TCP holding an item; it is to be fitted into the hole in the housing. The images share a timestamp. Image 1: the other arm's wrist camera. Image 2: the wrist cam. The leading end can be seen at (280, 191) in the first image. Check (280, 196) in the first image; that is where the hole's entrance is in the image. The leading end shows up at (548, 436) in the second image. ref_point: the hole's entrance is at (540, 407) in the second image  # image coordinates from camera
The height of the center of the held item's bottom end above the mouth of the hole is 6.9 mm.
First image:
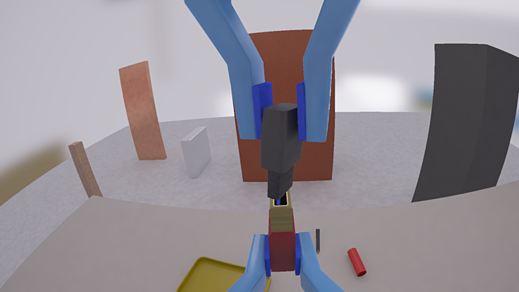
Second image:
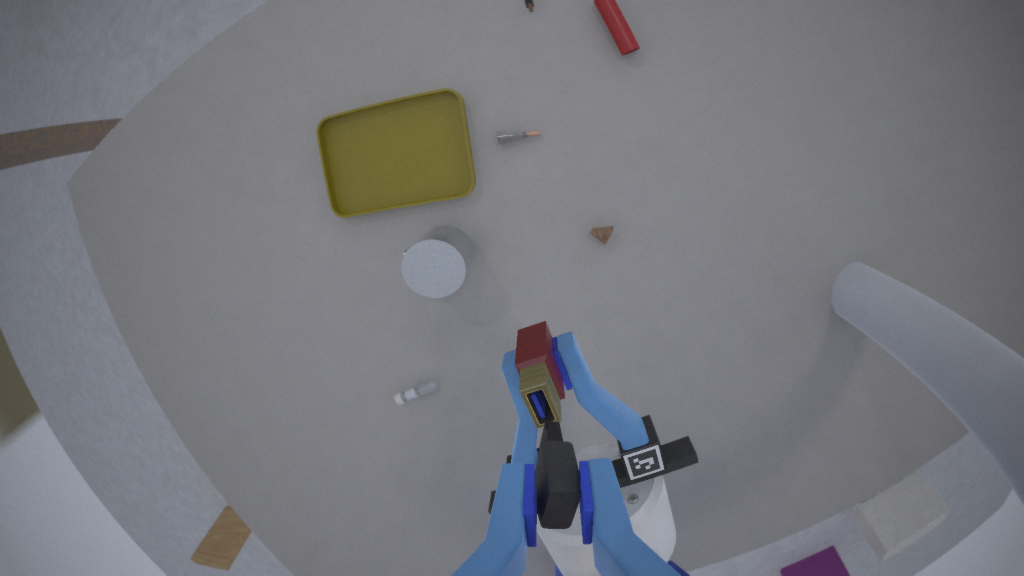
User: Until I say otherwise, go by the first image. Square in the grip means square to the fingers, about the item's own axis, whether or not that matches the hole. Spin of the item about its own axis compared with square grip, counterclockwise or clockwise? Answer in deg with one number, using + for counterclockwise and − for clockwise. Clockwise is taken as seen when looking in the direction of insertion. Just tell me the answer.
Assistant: -13
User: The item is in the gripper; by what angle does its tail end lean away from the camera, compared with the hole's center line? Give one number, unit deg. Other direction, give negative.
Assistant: 1
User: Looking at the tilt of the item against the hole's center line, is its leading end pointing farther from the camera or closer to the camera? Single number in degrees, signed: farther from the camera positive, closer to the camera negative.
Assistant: -1
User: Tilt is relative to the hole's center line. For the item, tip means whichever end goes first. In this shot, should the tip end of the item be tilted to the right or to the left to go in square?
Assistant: It should be tilted to the right.
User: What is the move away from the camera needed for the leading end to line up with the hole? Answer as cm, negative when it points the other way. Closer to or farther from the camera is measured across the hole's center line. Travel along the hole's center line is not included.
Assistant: 0.7
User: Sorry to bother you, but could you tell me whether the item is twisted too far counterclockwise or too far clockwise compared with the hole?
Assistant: Clockwise
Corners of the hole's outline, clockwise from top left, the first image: (273, 188), (285, 187), (287, 205), (273, 205)
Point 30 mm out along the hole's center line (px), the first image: (276, 126)
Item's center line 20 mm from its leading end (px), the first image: (282, 140)
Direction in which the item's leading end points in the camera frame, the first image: [0.00, 0.93, 0.36]
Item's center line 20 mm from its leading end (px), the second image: (555, 480)
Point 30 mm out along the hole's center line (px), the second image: (541, 475)
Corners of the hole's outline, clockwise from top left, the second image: (525, 394), (542, 389), (555, 419), (539, 424)
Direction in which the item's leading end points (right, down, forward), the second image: [-0.02, -0.30, 0.95]
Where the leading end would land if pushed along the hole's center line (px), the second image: (548, 422)
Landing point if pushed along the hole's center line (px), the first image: (281, 206)
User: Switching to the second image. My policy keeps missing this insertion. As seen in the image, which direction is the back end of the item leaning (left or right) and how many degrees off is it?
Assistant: Right, 4 degrees
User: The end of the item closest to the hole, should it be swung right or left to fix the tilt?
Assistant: It should be swung right.
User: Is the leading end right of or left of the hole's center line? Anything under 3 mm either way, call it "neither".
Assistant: neither
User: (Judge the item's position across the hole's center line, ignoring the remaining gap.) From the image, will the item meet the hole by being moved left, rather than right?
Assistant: Yes
